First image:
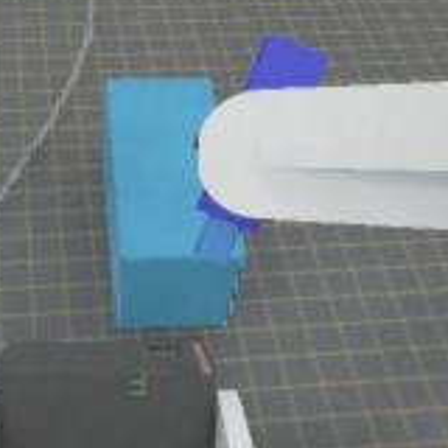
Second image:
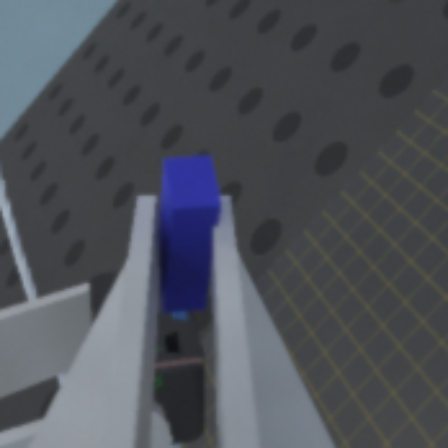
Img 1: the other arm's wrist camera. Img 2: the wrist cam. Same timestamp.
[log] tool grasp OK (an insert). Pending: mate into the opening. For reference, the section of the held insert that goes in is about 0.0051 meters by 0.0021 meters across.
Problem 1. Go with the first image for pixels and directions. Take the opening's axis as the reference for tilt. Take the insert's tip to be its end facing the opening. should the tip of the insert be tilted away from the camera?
yes
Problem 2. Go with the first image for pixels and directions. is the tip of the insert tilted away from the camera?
no
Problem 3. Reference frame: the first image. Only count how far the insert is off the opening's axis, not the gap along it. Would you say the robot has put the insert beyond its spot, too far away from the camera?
Yes
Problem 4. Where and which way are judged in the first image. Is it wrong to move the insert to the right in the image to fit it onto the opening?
Yes
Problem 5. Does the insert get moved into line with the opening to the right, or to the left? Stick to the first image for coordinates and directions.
left
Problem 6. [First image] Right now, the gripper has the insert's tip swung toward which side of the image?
Left
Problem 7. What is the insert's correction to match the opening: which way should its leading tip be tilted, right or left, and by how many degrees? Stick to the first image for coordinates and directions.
Right, 21.1 degrees
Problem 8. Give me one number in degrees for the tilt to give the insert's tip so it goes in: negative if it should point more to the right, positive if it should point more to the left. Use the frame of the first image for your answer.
-21.1°
